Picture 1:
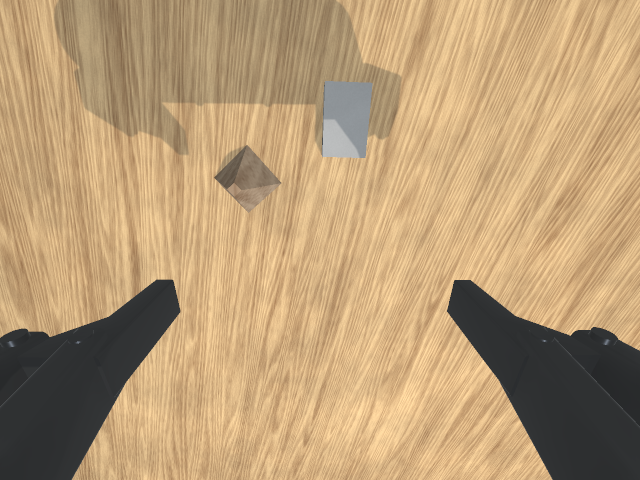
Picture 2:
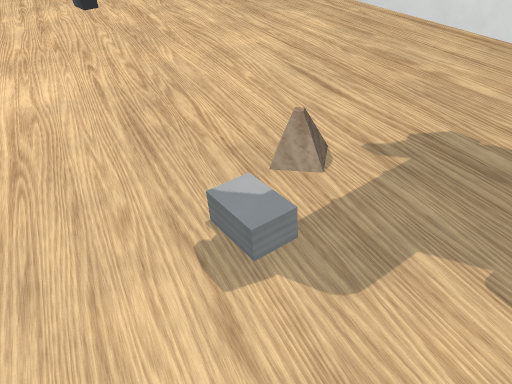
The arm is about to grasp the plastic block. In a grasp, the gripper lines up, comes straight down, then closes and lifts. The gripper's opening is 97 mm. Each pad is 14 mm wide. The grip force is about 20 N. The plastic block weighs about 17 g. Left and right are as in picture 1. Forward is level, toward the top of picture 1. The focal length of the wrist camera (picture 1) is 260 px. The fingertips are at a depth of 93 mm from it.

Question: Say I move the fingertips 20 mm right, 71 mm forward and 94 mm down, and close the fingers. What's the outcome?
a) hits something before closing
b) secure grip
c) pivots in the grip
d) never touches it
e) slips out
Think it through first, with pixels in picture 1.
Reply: Open fingertips: (265, 100) and (429, 102)
Their height above the table: 8 mm
Way in: clear.
The fingers overlap it by 10 mm from their tips.
Width at the pads: 25 mm
Once gripped, the pads press on it head-on.
Weight: about 17 g
Center of mass: (344, 122), 11 mm horizontally from the middle of where it's gripped
The pads can hold that.
Answer: b

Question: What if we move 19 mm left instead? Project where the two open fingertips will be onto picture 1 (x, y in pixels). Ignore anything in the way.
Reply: (123, 296) and (398, 296)
